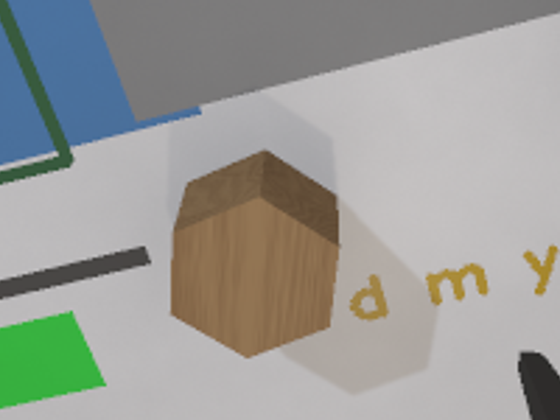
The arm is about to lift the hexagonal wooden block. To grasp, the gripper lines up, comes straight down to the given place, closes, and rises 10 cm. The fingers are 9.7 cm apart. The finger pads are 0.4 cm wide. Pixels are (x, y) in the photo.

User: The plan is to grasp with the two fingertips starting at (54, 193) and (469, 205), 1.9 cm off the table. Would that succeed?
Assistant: No.
